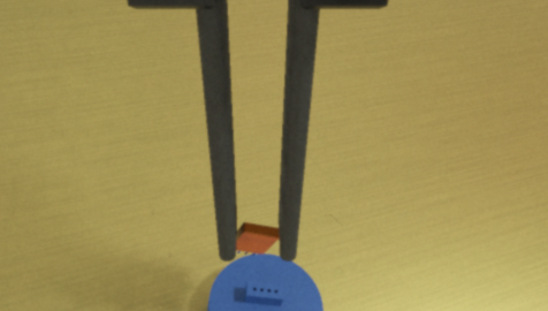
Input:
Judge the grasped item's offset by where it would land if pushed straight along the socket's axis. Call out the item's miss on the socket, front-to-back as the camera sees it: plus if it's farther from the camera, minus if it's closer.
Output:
+5 mm

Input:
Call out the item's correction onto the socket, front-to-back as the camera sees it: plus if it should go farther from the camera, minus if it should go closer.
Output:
-5 mm

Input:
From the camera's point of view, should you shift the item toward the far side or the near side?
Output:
The near side

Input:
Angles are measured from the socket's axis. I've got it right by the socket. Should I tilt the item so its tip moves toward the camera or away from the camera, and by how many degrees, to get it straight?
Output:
Tip toward the camera, 7.0°

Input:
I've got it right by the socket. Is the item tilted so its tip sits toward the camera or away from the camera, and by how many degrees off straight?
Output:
Tip away from the camera, 7.0°

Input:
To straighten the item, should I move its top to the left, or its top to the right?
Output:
Top to the left

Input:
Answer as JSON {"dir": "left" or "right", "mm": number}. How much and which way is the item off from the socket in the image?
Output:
{"dir": "left", "mm": 12}
